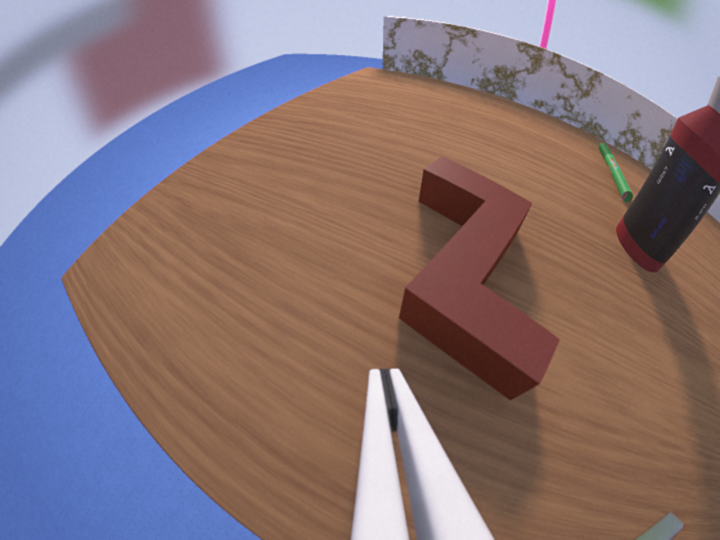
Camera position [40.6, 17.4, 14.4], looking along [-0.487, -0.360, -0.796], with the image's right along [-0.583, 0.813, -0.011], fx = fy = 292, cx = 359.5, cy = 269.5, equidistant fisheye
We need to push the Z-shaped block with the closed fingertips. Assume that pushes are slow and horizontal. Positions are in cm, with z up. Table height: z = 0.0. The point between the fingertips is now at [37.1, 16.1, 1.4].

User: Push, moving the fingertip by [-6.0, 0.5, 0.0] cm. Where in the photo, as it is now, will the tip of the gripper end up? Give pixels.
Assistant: [451, 292]

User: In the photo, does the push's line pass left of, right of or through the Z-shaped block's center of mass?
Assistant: Through it

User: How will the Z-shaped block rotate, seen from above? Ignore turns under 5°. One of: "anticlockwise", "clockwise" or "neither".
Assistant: neither
